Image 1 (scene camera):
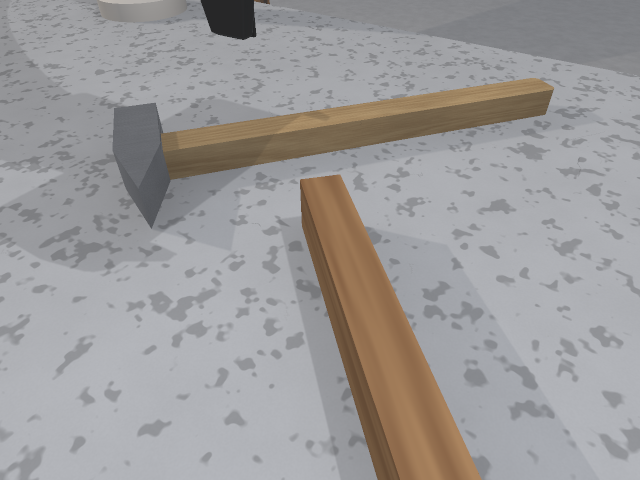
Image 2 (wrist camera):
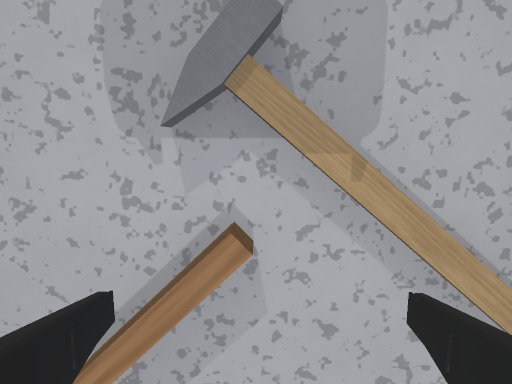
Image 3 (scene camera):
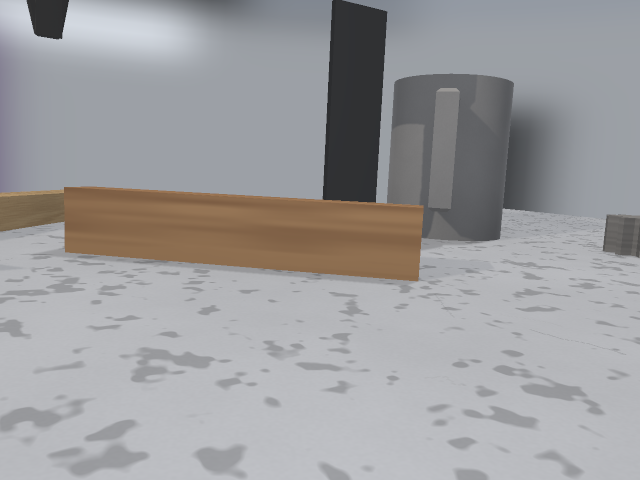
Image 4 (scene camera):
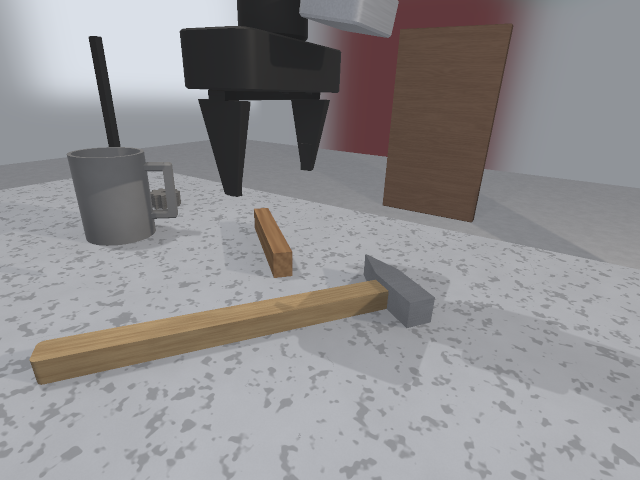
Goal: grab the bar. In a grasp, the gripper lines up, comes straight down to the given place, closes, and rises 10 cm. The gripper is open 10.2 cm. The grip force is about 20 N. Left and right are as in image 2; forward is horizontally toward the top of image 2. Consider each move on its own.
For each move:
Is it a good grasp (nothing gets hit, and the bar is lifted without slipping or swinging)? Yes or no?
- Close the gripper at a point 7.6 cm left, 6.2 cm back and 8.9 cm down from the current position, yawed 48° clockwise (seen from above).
Yes
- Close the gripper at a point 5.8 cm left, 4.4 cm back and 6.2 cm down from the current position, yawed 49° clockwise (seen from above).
No
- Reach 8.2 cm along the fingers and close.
No
